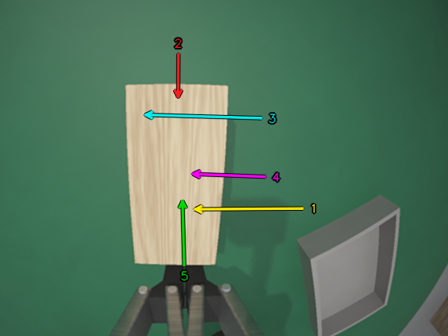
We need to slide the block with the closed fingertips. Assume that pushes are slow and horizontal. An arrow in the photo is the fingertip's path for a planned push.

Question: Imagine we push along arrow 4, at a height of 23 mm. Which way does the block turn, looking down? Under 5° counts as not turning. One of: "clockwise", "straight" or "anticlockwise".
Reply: straight
